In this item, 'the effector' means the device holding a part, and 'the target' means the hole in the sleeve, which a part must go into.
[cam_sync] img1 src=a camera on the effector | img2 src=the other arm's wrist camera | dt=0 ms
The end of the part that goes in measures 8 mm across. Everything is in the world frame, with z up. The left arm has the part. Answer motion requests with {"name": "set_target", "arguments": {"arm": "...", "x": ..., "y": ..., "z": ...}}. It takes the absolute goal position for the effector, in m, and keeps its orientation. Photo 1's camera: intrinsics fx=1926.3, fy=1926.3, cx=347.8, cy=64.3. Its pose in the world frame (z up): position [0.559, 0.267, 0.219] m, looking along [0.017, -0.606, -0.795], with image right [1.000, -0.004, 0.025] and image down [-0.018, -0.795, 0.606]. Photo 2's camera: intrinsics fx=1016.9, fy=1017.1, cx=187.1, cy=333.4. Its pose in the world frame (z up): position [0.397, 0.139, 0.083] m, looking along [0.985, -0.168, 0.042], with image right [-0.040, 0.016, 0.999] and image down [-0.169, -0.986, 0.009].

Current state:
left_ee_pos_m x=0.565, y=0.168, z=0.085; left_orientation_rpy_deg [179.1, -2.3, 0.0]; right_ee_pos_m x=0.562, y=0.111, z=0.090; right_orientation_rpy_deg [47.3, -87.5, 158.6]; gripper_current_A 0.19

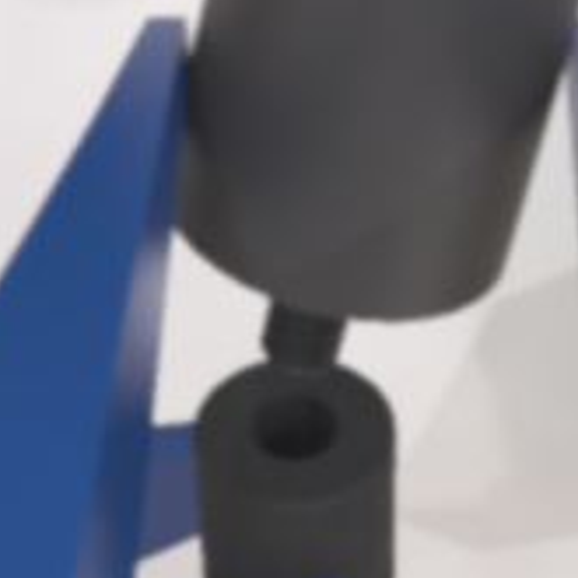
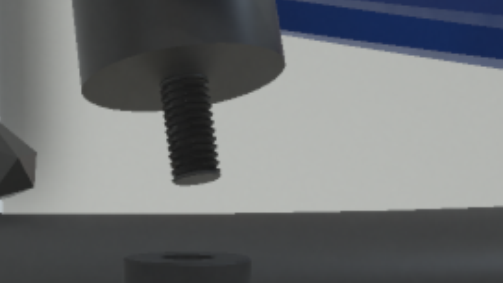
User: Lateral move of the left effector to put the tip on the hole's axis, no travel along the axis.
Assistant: {"name": "set_target", "arguments": {"arm": "left", "x": 0.564, "y": 0.168, "z": 0.084}}

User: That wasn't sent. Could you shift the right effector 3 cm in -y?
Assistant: {"name": "set_target", "arguments": {"arm": "right", "x": 0.562, "y": 0.081, "z": 0.090}}
